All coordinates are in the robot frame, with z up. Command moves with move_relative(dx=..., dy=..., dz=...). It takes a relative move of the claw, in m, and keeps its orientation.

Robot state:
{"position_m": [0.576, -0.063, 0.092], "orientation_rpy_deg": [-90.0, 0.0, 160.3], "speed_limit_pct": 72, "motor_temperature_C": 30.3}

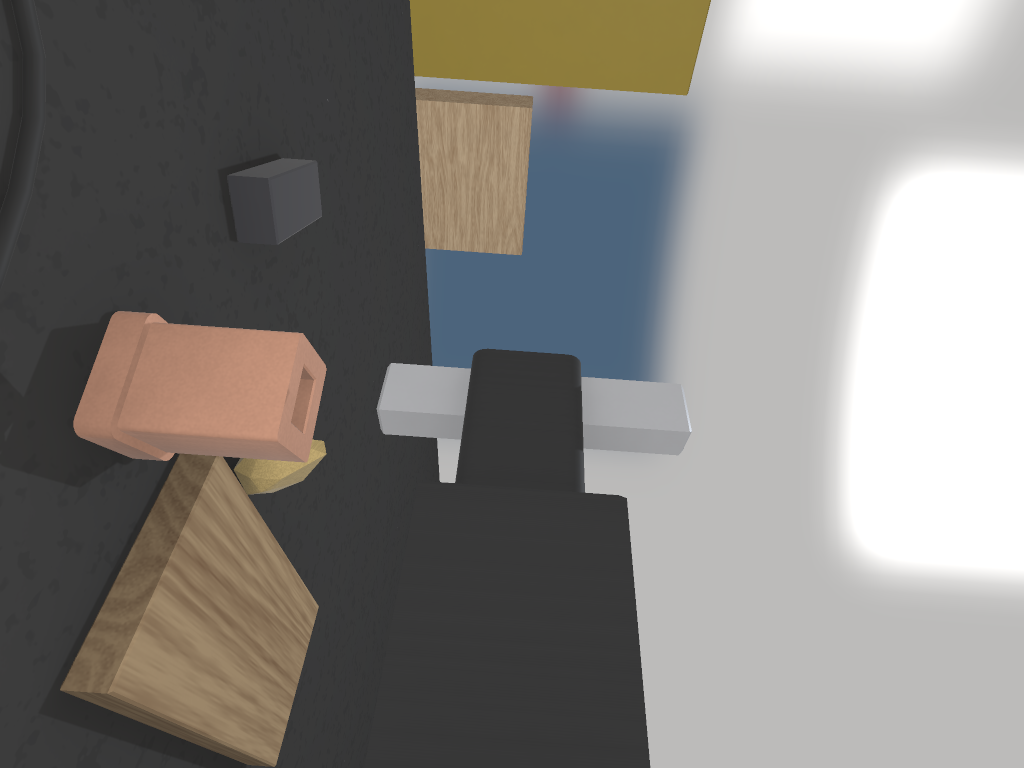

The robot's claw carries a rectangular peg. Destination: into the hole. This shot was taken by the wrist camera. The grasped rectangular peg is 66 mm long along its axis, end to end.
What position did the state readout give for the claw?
[0.576, -0.063, 0.092]
